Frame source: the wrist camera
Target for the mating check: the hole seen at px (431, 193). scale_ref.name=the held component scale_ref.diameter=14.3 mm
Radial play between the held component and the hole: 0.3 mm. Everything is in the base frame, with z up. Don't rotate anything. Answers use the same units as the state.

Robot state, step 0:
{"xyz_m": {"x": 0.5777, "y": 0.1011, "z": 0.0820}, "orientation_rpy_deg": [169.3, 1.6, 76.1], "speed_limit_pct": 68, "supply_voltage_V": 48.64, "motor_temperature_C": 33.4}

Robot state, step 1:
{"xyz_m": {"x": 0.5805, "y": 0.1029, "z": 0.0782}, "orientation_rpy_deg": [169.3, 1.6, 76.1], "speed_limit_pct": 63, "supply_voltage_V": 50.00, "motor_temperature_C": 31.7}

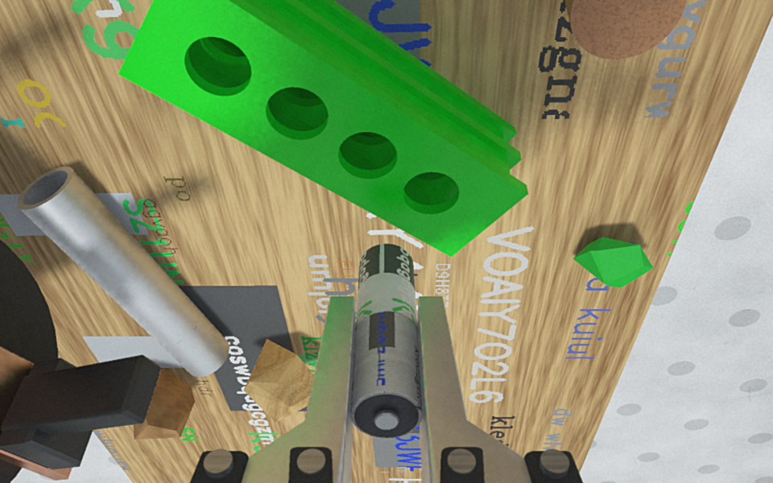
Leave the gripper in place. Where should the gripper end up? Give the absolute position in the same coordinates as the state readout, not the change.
{"x": 0.5805, "y": 0.1029, "z": 0.0782}
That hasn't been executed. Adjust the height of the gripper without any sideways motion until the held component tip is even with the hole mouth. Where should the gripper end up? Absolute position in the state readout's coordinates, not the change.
{"x": 0.5805, "y": 0.1029, "z": 0.0648}
